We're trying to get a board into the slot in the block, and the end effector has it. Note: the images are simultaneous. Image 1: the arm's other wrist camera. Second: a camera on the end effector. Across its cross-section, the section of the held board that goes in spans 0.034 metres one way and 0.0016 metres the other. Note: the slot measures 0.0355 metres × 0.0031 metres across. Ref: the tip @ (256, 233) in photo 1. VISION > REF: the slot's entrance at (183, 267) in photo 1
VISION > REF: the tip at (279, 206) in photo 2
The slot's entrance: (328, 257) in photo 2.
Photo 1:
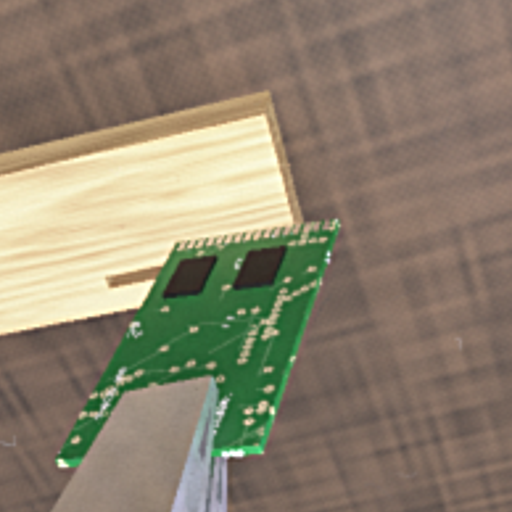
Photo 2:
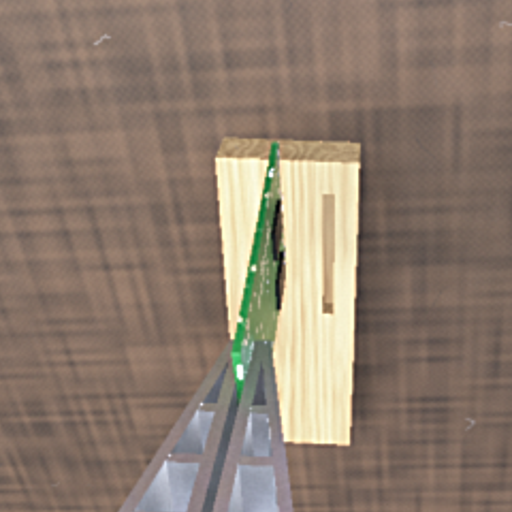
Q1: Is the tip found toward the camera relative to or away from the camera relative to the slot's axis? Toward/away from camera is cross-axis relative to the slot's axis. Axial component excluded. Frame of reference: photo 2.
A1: toward
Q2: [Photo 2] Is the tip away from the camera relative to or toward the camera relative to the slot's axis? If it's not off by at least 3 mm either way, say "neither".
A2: toward
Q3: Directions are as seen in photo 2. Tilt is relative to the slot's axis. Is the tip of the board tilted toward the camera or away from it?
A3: toward
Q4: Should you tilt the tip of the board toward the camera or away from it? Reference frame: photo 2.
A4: away
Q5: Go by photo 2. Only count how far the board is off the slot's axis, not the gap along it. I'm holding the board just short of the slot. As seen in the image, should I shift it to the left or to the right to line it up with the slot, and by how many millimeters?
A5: To the right, 14 mm
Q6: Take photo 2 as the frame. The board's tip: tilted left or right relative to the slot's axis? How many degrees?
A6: 2° left
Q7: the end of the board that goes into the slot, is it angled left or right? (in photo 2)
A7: left
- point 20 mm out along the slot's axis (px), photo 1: (170, 315)
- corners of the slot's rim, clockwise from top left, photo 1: (104, 276), (259, 244), (263, 257), (109, 289)
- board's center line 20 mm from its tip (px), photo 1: (231, 287)
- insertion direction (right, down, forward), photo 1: [0.05, -0.66, 0.75]
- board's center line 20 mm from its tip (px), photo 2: (271, 258)
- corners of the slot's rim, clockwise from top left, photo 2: (323, 193), (335, 194), (333, 314), (322, 313)
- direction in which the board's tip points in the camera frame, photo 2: [0.05, -0.77, 0.64]
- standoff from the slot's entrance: 14 mm
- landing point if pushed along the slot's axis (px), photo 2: (285, 181)
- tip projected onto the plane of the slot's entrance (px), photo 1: (261, 201)
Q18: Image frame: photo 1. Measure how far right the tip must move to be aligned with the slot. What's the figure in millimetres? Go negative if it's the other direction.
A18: -13
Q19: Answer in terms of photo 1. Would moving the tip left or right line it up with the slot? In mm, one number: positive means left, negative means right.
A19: 13
